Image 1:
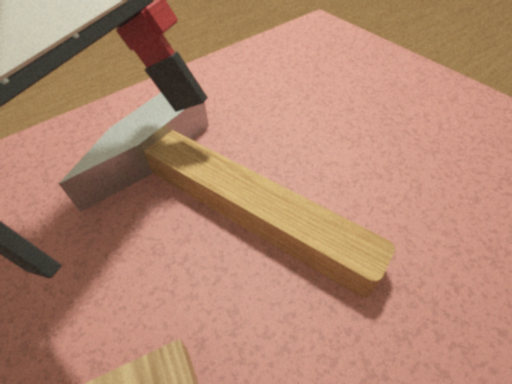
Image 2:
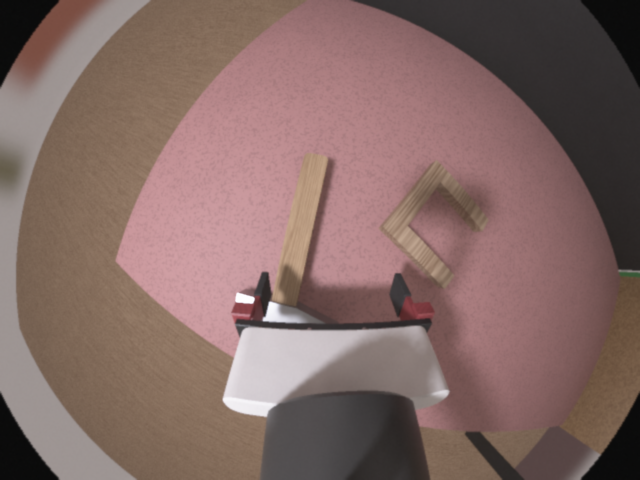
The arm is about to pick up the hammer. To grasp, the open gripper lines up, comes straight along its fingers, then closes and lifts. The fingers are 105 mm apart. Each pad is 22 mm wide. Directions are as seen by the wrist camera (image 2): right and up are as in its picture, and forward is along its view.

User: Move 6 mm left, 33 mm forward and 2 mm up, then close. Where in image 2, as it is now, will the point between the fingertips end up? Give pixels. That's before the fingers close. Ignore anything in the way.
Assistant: (324, 276)

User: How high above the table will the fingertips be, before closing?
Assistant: 14 mm

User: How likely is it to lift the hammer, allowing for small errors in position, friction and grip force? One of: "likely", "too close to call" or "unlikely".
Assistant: likely

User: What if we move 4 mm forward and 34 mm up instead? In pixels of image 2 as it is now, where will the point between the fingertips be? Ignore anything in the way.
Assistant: (332, 244)

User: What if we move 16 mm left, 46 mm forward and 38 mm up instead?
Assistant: (314, 239)
